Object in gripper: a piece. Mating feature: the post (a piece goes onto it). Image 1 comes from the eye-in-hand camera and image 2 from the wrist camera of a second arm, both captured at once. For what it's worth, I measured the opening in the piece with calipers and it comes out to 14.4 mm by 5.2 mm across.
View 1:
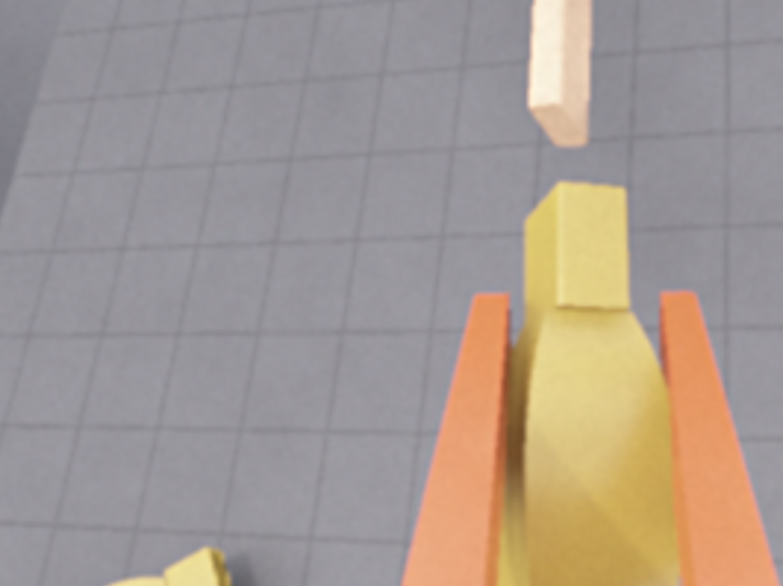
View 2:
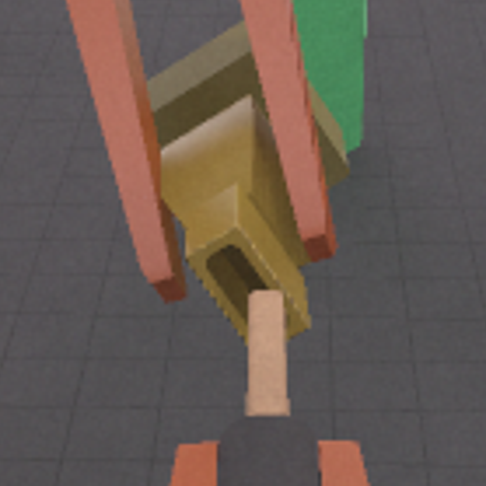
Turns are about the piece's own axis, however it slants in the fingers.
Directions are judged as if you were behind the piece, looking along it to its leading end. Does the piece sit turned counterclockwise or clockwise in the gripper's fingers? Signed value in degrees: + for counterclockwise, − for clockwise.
-16
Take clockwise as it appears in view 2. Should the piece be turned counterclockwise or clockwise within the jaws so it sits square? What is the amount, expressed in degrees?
Clockwise, 16°
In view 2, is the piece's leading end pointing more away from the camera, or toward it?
Toward
